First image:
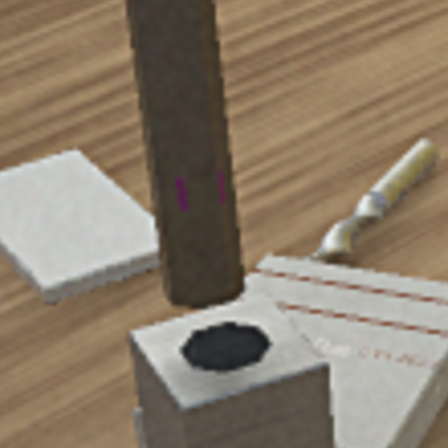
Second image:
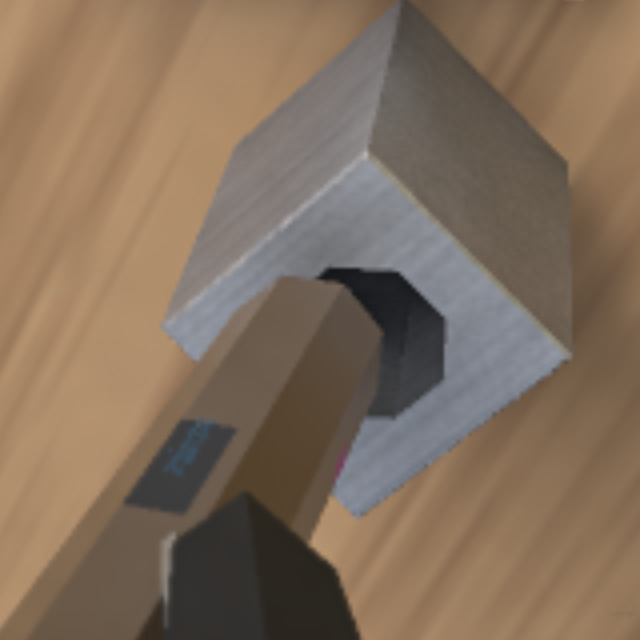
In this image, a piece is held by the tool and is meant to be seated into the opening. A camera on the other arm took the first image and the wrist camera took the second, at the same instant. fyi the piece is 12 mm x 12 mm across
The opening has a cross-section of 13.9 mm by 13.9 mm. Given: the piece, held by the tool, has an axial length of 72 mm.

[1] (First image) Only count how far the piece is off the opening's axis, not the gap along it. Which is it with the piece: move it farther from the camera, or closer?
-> Move it closer to the camera, 4.3 mm.
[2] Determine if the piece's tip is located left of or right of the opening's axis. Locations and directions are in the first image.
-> left
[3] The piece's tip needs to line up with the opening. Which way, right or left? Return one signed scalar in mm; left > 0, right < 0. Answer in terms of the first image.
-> -2.2
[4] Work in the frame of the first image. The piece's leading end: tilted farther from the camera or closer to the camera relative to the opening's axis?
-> closer
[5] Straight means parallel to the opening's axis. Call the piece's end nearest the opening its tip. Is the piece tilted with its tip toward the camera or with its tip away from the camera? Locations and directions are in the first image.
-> It's tilted 9.3° with its tip toward the camera.
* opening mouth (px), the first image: (225, 346)
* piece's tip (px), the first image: (205, 293)
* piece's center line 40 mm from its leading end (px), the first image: (174, 42)
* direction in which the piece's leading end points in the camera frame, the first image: [0.07, 0.89, 0.45]
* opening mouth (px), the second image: (361, 343)
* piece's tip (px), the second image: (306, 350)
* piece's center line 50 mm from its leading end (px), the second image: (152, 613)
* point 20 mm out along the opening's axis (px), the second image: (339, 460)
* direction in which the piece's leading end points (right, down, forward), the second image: [0.26, -0.21, 0.94]
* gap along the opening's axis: 7.6 mm
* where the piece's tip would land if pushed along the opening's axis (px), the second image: (316, 310)
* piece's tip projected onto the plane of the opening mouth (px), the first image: (210, 333)
